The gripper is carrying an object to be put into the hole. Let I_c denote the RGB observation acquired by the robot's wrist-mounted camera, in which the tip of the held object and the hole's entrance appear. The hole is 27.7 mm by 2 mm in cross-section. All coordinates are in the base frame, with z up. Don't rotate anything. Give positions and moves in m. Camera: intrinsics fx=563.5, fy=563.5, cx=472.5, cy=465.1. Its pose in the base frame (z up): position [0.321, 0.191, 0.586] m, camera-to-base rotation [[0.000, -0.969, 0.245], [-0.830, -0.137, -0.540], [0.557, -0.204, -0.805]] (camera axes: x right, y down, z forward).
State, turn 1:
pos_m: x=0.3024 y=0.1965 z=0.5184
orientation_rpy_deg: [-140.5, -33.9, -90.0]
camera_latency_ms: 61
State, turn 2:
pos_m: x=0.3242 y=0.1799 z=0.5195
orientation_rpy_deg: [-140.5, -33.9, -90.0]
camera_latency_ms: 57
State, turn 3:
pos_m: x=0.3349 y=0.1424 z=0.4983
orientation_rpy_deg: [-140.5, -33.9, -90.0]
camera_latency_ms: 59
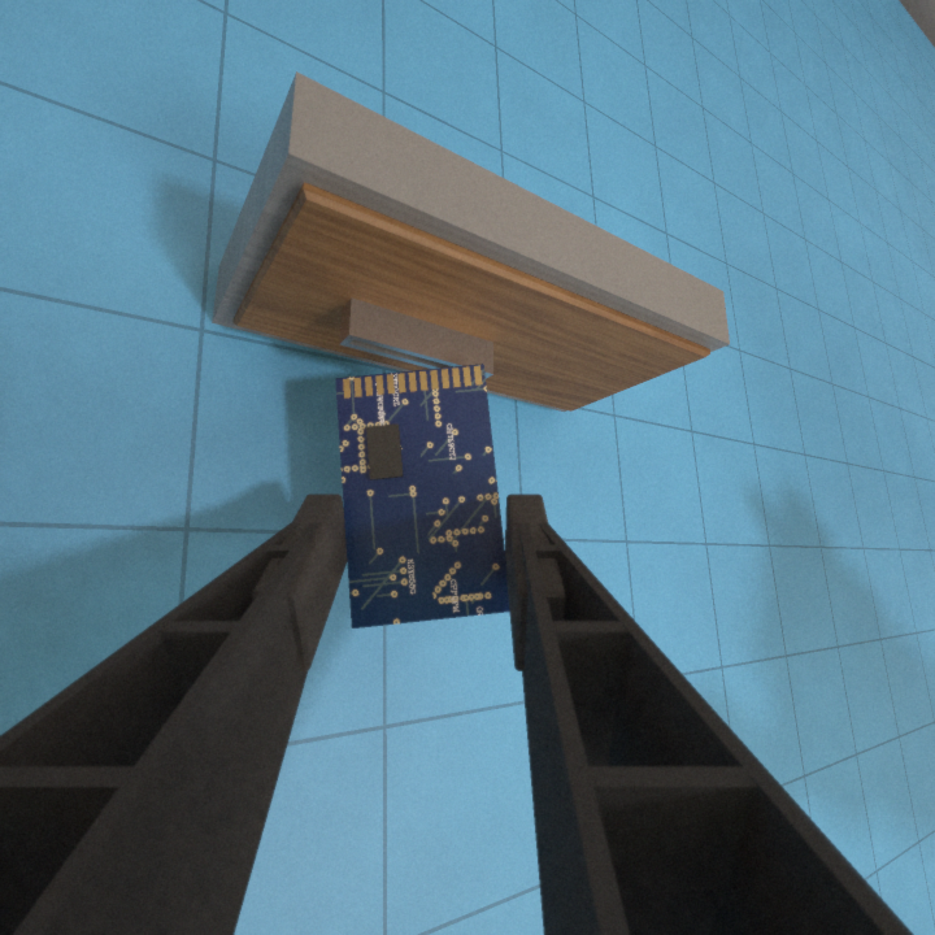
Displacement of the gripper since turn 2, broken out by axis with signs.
x=0.0107 y=-0.0375 z=-0.0212
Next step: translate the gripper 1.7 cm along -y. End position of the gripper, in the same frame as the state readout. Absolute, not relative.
x=0.3349 y=0.1254 z=0.4983
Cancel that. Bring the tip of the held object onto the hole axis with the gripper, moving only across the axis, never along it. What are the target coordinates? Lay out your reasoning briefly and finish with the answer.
Now at x=0.3349 y=0.1424 z=0.4983
Move by x=0.0000 y=-0.0022 z=0.0001
x: 0.3349 + 0.0000 = 0.3349
y: 0.1424 - 0.0022 = 0.1402
z: 0.4983 + 0.0001 = 0.4984
=> x=0.3349 y=0.1402 z=0.4984
